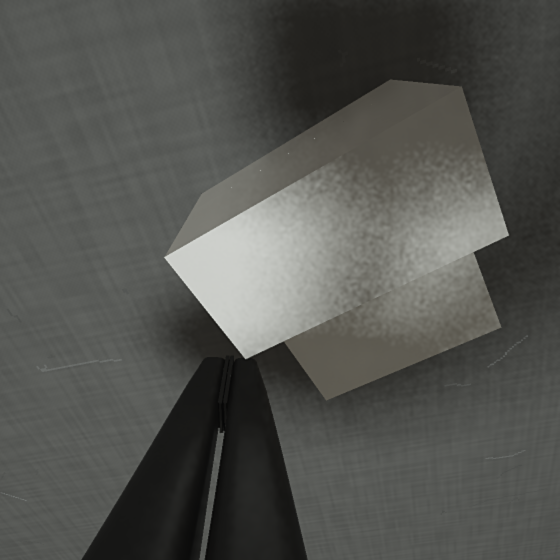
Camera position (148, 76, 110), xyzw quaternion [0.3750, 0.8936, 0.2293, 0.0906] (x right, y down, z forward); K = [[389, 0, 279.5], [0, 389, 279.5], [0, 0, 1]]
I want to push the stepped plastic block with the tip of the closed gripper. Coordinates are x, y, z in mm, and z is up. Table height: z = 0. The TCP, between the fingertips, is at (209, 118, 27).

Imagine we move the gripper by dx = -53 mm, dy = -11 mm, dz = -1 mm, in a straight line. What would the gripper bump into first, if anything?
The stepped plastic block

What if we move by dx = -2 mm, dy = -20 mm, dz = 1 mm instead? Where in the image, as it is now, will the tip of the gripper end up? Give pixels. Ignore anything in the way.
(175, 328)

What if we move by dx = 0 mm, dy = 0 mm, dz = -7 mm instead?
(232, 354)

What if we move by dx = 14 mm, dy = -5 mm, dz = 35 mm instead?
(147, 511)

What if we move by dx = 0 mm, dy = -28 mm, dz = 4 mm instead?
(141, 318)

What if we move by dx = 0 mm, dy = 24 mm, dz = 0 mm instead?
(291, 412)
